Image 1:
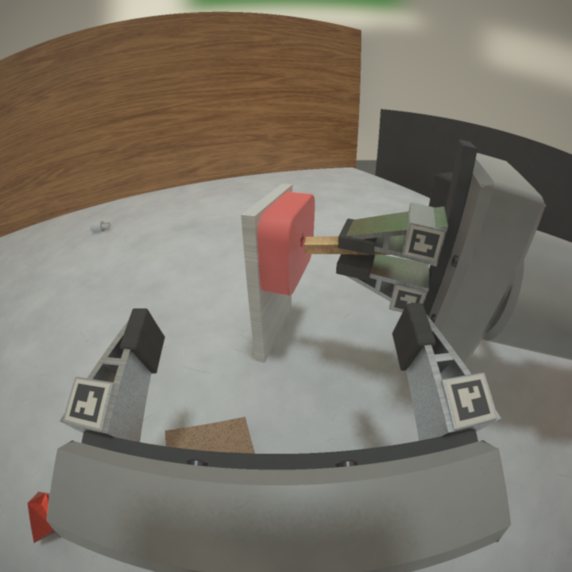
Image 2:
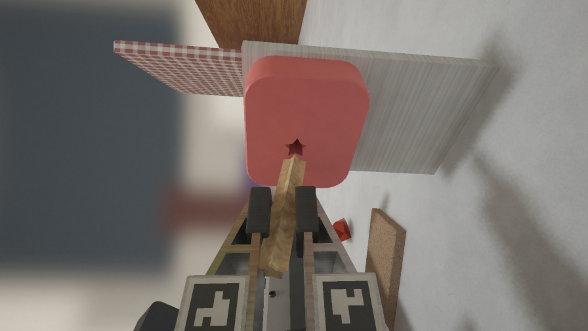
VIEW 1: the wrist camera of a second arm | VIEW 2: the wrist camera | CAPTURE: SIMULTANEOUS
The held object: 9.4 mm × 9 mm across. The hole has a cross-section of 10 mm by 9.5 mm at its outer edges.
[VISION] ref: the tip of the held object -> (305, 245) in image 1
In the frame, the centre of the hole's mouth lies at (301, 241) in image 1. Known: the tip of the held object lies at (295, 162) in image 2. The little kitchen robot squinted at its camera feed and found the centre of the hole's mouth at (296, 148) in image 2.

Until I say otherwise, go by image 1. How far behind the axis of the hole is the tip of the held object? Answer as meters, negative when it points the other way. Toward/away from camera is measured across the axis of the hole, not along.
-0.004
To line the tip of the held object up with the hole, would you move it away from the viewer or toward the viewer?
Away
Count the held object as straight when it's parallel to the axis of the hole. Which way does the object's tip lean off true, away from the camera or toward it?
Away
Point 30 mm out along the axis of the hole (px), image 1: (355, 249)
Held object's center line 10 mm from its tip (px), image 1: (323, 245)
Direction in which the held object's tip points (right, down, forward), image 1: [-0.94, -0.03, 0.34]
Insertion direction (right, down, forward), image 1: [-0.95, -0.17, 0.25]
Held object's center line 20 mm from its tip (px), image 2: (287, 198)
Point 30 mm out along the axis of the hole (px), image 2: (298, 205)
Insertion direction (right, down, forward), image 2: [-0.02, -0.70, 0.72]
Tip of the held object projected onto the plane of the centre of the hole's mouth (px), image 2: (295, 156)
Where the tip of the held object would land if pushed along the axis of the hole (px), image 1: (299, 244)
